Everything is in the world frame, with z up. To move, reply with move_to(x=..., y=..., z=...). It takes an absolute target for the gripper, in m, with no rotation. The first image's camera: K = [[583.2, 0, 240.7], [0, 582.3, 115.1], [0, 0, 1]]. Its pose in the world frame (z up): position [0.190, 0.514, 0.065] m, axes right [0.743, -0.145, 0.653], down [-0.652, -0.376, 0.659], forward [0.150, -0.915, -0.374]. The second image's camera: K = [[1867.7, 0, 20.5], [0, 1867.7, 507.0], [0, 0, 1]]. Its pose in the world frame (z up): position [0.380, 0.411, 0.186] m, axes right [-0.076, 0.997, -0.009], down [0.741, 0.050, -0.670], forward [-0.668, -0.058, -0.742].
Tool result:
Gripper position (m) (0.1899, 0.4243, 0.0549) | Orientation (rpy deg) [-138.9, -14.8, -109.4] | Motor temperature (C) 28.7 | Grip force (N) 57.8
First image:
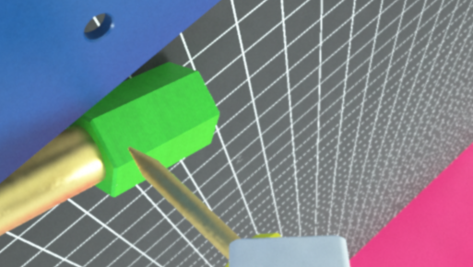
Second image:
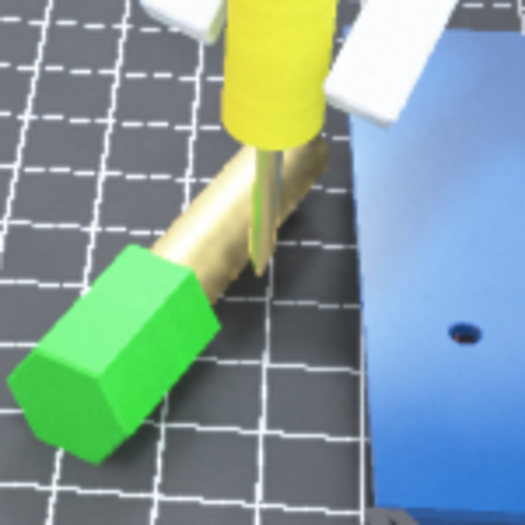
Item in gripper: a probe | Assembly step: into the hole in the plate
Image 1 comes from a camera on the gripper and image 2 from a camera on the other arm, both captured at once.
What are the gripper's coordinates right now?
(0.1899, 0.4243, 0.0549)
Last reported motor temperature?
28.7 C
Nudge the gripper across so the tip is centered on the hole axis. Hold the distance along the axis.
move_to(x=0.1976, y=0.4514, z=0.0549)
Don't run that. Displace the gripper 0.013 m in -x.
move_to(x=0.1769, y=0.4243, z=0.0549)
